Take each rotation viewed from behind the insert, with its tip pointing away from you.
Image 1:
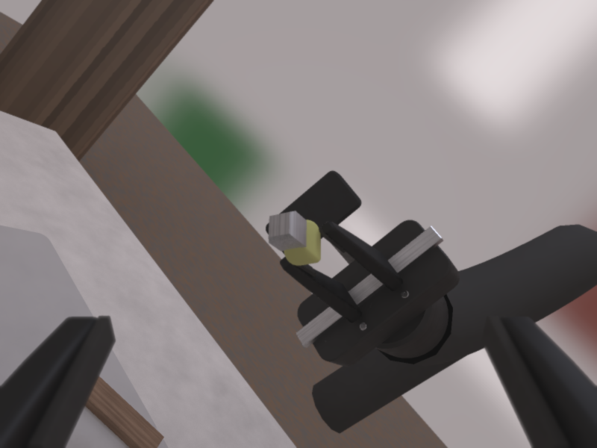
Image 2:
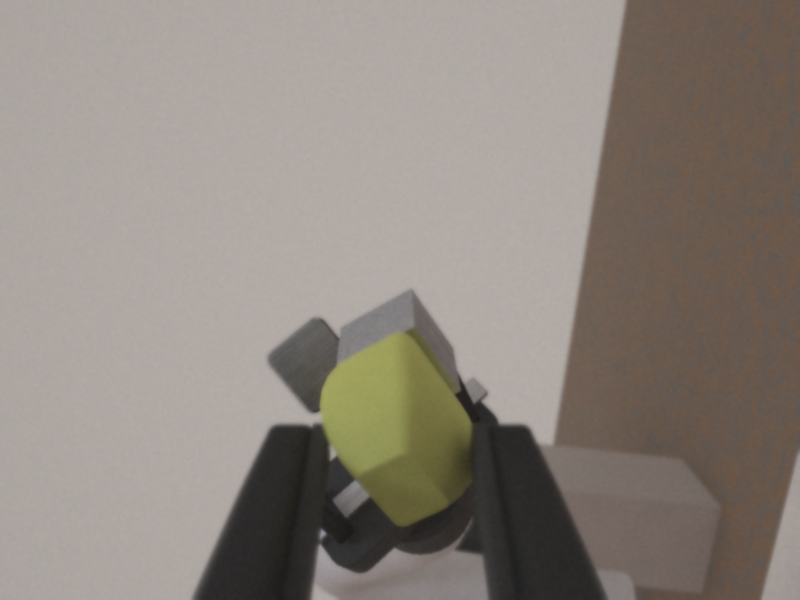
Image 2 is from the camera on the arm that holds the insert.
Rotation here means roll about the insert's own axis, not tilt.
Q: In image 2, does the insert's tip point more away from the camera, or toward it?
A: away

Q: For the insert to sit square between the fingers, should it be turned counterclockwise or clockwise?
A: clockwise
